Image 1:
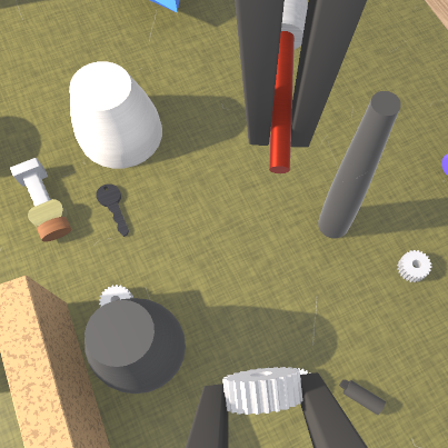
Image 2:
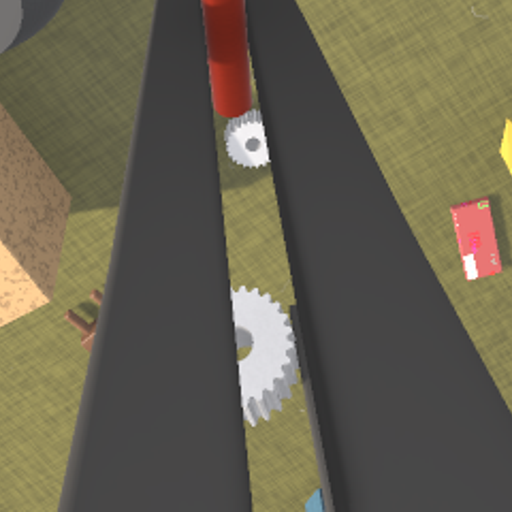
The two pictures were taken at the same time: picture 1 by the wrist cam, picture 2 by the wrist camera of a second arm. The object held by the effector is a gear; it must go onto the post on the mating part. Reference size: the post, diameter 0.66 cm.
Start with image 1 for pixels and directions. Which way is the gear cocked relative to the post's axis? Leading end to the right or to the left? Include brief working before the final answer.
Leading end at (261, 374)
10 mm back along its center line: (264, 406)
If it were straight, that would be at (260, 407)
The difference has a component of 4.8 px to the right
At about 3.33 px/mm, that's 4.8 / 3.33 = 1.4 mm
Its back end leans asin(1.4 / 10) = 8° that way, so its leading end points to the left
=> left
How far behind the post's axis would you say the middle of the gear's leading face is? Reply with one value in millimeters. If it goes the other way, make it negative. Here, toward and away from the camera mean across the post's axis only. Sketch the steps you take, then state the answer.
Image 1: leading end at (261, 374), post at (279, 170)
Image 2: leading end at (236, 343), post at (232, 101)
Let g be the gap along the axis, d the offset away from image 1's camera, and s the offset to the right in image 1
s ≈ -3.6 mm
In image 1 it looks 57.6 mm out along the axis: 0.94 g + 0.34 d = 57.6
In image 2 it looks 47.0 mm out along the axis: 0.66 g - 0.75 d + 0.02 s = 47.0
Solving: g = 63.7 mm, d = -6.7 mm
=> -6.7
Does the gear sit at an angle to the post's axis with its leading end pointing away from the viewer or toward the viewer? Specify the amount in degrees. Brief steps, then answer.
Leading end at (261, 374)
10 mm back along its center line: (264, 406)
If it were straight, that would be at (260, 407)
The difference has a component of 0.1 px away from the viewer
At about 0.76 px/mm, that's 0.1 / 0.76 = 0.1 mm
Its back end leans asin(0.1 / 10) = 1° that way, so its leading end points toward the viewer
=> toward, 1°
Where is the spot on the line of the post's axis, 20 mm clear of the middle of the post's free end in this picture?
(277, 233)
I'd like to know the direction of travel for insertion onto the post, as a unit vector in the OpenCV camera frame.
[0.03, -1.00, 0.00]
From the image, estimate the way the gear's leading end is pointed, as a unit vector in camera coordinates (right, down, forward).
[-0.11, -0.99, -0.02]
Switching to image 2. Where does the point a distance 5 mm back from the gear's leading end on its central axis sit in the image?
(241, 354)
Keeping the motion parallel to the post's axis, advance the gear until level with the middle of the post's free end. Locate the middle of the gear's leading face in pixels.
(212, 137)
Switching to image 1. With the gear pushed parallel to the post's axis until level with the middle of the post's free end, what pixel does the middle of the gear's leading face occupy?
(268, 161)
